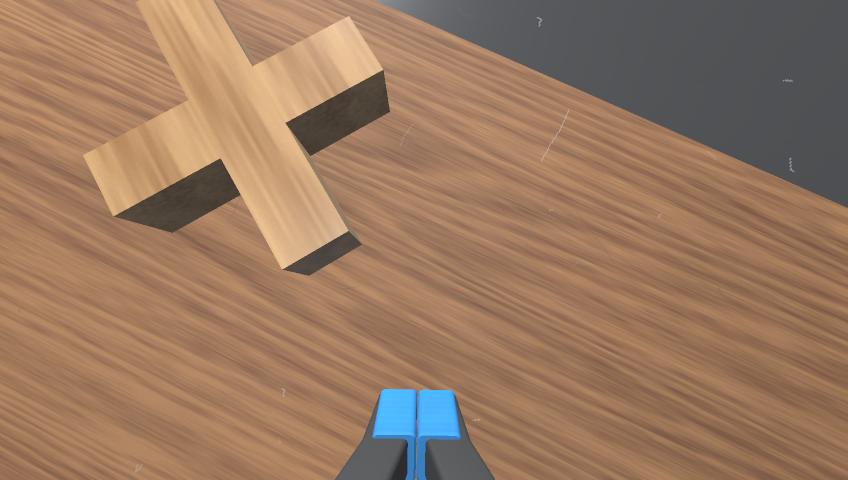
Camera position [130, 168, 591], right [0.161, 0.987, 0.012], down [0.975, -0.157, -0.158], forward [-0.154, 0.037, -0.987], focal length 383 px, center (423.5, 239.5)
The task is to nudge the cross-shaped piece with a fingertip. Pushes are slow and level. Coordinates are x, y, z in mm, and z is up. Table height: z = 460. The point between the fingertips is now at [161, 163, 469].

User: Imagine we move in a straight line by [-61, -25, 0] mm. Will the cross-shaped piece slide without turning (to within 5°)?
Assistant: Yes

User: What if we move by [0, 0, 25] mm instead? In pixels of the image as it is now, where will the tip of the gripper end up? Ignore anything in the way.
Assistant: [416, 440]

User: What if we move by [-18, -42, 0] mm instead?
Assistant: [271, 373]
